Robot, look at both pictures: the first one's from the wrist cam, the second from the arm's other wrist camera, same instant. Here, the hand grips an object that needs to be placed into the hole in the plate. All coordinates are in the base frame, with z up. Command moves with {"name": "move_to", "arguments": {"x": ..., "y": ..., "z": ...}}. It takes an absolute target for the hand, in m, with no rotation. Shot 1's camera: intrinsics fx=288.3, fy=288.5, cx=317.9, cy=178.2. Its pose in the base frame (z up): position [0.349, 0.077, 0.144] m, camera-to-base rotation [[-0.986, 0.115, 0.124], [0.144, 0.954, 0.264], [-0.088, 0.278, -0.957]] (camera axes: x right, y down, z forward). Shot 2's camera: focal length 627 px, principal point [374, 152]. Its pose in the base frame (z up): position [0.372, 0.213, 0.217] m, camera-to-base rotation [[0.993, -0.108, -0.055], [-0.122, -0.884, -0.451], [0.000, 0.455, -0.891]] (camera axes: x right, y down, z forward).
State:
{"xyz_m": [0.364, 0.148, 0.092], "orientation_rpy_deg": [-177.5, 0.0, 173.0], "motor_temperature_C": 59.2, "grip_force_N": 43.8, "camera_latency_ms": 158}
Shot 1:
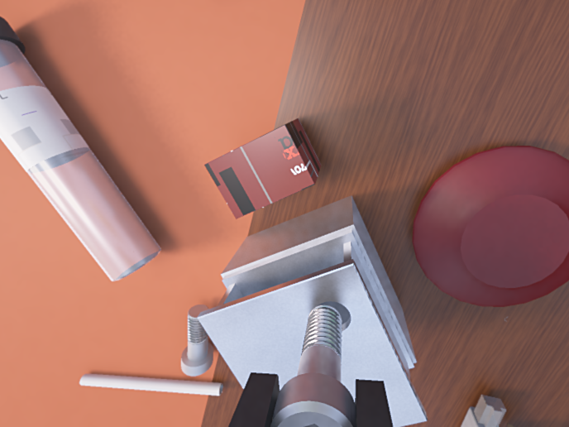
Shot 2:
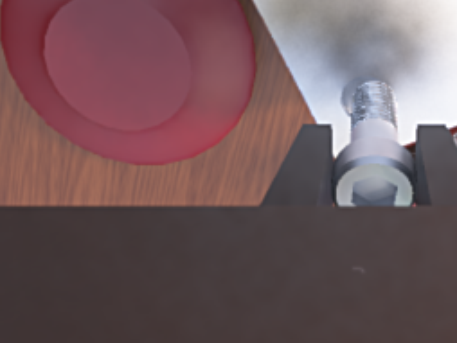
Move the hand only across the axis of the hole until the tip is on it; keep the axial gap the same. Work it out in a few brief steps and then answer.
Now at [0.364, 0.148, 0.092]
Move by [-0.002, 0.000, 0.000]
x: 0.364 - 0.002 = 0.362
y: 0.148 + 0.000 = 0.148
z: 0.092 + 0.000 = 0.092
Answer: {"name": "move_to", "arguments": {"x": 0.362, "y": 0.148, "z": 0.092}}
